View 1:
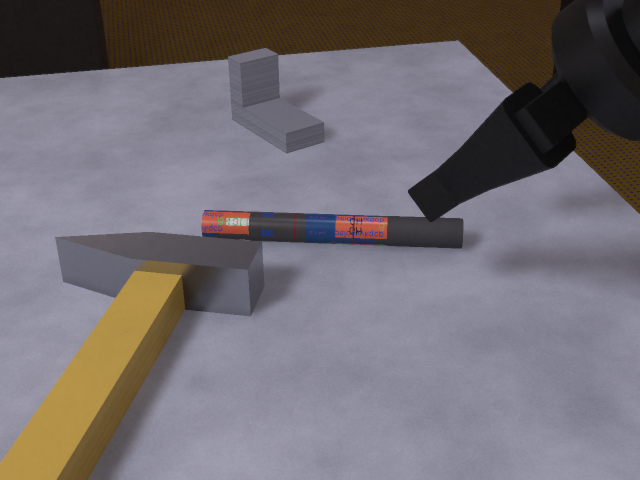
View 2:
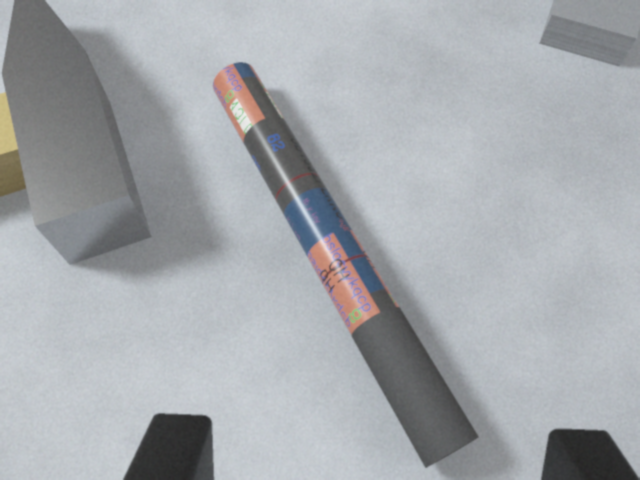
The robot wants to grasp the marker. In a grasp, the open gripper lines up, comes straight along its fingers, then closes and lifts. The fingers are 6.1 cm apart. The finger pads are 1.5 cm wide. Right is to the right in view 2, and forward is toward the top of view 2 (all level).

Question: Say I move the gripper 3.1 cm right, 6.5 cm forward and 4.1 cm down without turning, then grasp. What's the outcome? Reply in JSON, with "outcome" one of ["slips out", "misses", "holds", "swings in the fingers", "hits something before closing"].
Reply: {"outcome": "hits something before closing"}

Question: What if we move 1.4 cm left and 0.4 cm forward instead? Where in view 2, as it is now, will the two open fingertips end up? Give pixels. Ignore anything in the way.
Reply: [144, 435] and [466, 448]

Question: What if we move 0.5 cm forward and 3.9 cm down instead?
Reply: [239, 454] and [487, 463]

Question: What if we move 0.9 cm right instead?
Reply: [261, 455] and [589, 468]
